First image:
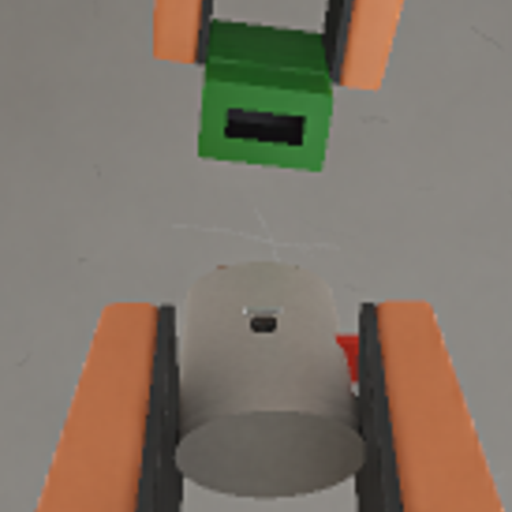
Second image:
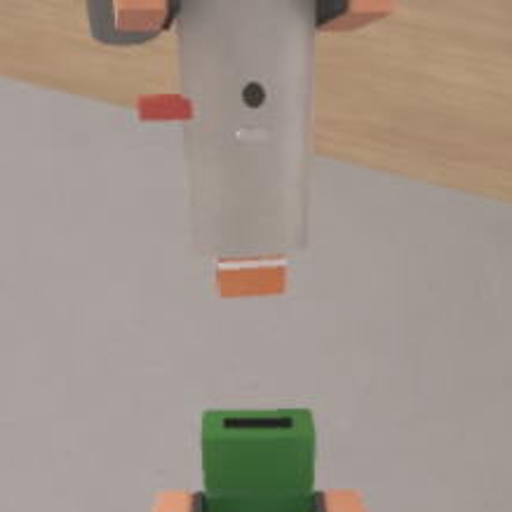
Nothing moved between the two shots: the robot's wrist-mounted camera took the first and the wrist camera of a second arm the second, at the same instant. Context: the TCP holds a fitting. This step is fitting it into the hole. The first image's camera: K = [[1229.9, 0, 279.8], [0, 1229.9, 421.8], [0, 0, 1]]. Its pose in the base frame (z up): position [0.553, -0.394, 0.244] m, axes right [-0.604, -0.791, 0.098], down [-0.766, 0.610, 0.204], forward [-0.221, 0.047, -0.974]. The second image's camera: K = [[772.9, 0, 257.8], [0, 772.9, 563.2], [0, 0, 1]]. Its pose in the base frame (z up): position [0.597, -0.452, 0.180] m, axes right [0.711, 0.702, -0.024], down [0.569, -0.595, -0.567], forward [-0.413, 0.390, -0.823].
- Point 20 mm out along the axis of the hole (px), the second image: (256, 246)
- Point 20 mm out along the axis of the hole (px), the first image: (268, 203)

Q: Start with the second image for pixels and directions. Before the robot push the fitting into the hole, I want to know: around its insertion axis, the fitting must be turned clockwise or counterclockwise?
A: Clockwise

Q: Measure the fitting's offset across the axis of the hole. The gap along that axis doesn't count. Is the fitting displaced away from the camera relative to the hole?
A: Yes

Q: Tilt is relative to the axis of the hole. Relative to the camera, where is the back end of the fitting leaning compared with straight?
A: Toward the camera
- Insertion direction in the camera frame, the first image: [-0.03, -0.55, 0.84]
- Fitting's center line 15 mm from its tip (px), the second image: (248, 157)
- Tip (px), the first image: (257, 278)
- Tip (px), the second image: (250, 292)
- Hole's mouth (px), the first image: (264, 127)

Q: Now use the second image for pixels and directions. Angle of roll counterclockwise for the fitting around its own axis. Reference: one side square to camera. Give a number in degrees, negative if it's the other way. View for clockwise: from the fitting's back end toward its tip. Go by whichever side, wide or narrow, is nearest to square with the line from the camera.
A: 9
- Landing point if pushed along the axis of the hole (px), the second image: (251, 388)
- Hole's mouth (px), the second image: (257, 423)
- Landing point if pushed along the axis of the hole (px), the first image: (256, 227)
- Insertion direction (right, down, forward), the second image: [0.01, 0.83, 0.55]
